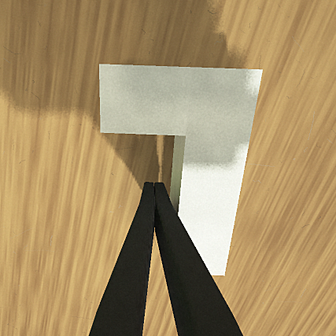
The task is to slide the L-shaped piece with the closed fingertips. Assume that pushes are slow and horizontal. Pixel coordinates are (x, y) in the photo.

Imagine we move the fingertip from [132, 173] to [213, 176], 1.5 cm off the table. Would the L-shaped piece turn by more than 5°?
Yes.
